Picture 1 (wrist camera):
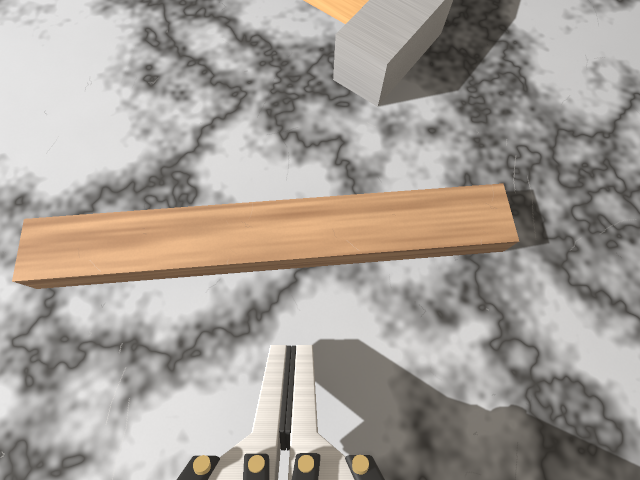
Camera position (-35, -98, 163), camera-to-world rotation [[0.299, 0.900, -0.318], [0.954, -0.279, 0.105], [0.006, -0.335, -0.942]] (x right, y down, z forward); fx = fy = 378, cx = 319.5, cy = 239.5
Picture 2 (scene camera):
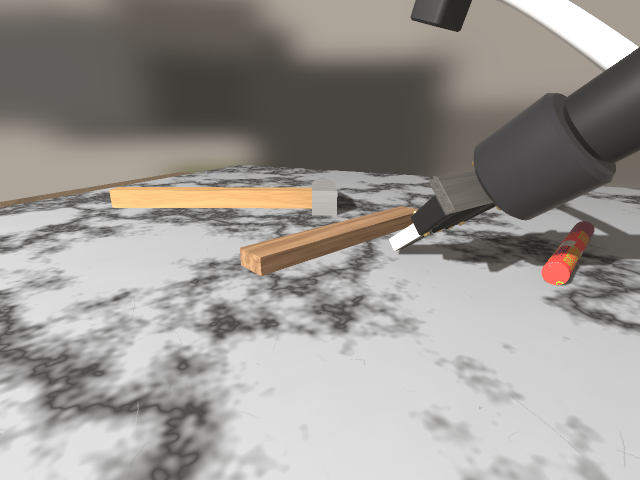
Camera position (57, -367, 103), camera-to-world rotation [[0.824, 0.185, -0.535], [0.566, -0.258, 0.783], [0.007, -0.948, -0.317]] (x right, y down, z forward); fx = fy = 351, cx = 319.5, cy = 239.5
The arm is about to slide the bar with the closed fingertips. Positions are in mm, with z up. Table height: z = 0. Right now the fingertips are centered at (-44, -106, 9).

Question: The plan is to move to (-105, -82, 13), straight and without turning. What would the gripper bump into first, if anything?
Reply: The bar
